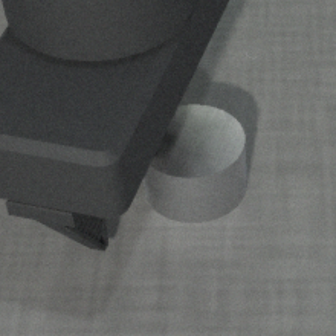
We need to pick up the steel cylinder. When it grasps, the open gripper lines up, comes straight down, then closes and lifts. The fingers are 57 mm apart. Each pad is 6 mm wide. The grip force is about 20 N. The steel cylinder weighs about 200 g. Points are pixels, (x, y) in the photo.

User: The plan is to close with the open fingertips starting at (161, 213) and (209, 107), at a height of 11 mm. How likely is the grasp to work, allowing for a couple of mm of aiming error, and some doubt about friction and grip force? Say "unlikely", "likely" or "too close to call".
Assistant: likely
